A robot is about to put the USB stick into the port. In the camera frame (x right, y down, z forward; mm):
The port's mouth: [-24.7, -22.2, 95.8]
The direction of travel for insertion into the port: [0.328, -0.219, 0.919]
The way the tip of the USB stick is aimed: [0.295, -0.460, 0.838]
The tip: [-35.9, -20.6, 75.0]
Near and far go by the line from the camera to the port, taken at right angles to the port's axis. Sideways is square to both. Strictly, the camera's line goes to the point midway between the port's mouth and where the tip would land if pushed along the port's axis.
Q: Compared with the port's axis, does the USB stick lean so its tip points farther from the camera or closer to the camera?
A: Farther
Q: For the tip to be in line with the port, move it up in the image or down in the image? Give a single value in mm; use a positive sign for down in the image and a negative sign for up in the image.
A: 3.2
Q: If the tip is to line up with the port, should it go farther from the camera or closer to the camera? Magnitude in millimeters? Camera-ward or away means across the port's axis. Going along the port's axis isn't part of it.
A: Closer, 3.9 mm
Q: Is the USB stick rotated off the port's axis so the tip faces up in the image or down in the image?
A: Up
